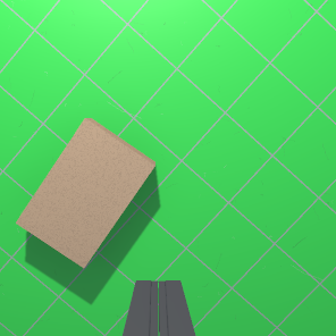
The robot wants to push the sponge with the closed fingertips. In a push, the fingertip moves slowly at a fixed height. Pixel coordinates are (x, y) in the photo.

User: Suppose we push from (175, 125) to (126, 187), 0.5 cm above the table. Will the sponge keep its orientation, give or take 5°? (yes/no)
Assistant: no
